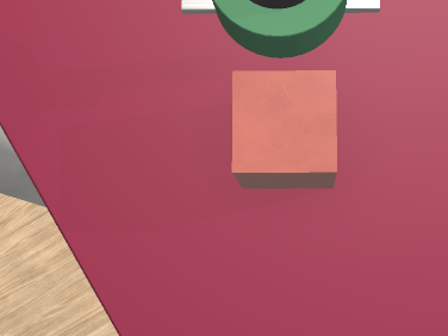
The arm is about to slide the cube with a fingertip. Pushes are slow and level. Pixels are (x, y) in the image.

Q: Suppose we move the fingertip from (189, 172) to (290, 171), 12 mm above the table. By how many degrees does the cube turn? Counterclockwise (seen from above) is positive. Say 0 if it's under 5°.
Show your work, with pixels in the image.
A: In the image, it goes mostly right.
The center of mass is at (286, 133). Projected to the push's height, it's at (287, 140).
The push's line passes below the center of mass.
Pushing right, below the center of mass, turns it counterclockwise.
Answer: 47
